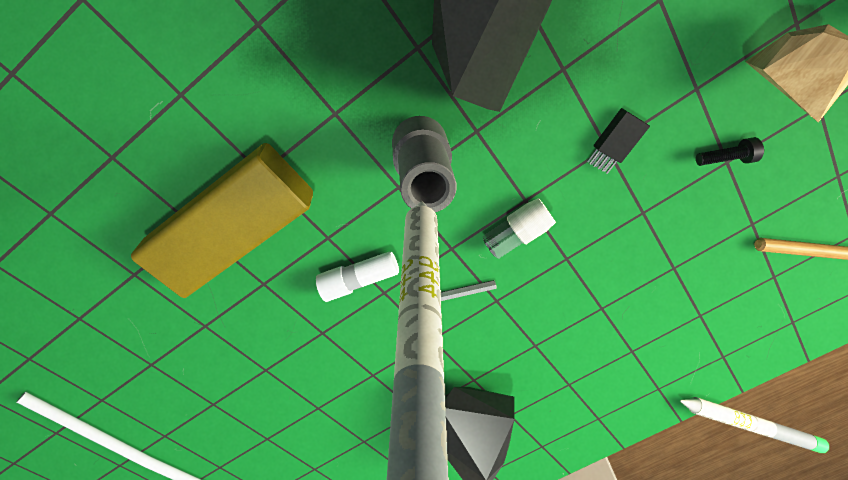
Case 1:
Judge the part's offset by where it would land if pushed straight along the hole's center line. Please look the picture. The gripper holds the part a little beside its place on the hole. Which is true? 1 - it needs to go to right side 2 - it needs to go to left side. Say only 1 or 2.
1

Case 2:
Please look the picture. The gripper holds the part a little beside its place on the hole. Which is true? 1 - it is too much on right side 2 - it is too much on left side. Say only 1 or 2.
2

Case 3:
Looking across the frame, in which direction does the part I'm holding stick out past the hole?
To the left.

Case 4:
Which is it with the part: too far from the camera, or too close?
Too far from the camera, 2.8 mm.

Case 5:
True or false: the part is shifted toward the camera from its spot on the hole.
False

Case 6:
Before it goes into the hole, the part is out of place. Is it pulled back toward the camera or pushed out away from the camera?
Pushed out

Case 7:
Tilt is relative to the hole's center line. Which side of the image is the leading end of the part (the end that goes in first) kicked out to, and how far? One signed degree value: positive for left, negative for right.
-5°
